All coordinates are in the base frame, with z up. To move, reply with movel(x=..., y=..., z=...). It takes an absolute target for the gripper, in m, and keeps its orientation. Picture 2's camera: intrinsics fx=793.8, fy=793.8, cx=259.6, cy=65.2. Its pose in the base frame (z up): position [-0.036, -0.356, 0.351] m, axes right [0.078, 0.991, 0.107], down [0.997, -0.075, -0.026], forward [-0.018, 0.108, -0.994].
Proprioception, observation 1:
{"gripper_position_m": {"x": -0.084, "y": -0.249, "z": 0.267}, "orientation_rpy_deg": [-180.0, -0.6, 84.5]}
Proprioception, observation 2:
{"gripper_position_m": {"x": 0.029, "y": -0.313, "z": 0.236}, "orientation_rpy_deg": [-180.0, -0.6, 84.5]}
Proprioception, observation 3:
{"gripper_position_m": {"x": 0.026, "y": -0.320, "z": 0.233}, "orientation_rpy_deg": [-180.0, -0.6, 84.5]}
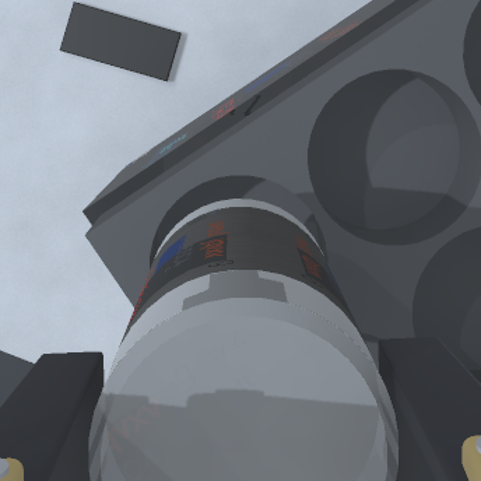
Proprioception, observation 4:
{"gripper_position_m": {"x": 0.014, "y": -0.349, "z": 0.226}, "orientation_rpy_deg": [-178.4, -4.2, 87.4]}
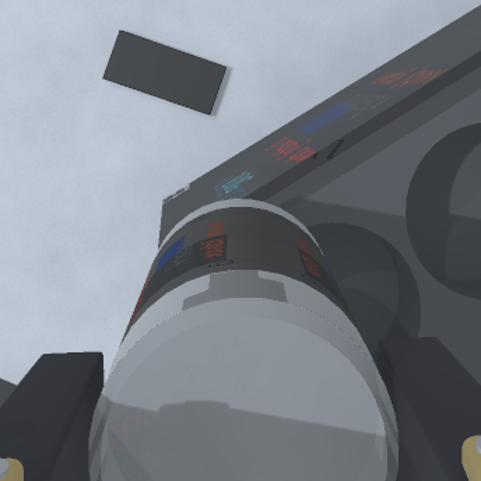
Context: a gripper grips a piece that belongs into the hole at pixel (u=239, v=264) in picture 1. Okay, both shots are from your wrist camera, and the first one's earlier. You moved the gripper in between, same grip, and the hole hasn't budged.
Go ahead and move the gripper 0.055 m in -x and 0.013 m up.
movel(x=-0.041, y=-0.349, z=0.239)
